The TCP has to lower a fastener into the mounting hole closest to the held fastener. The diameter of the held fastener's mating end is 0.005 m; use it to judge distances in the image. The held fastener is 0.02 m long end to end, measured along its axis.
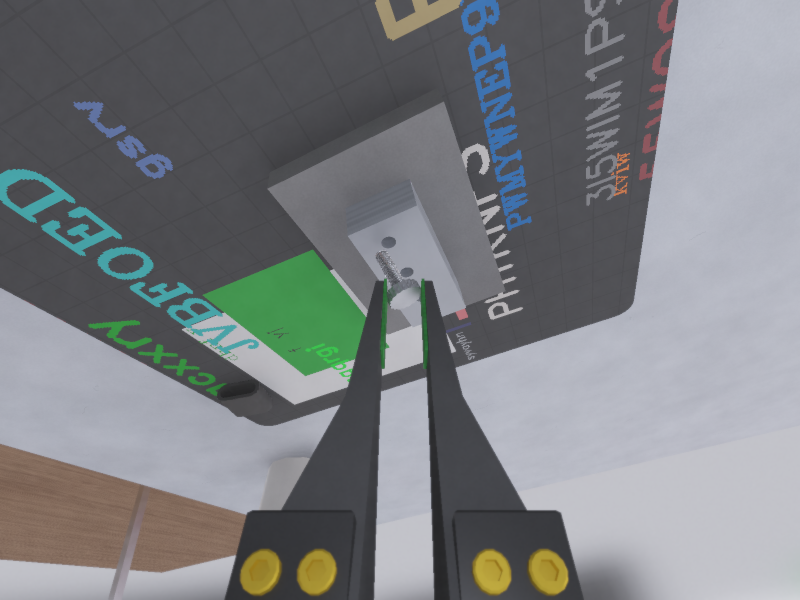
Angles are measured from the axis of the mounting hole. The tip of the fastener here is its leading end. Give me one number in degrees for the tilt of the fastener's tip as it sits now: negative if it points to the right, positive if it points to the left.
+16.8°

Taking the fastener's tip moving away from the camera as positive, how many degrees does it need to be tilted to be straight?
11.4°

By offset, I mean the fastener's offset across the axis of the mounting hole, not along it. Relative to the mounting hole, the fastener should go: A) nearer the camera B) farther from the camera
A

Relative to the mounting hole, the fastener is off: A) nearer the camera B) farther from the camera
B

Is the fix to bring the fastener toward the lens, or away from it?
Toward the lens, 1.5 mm.

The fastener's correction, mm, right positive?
3.3 mm

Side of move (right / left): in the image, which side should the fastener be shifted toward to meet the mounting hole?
Right

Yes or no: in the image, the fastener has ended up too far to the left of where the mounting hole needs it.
Yes
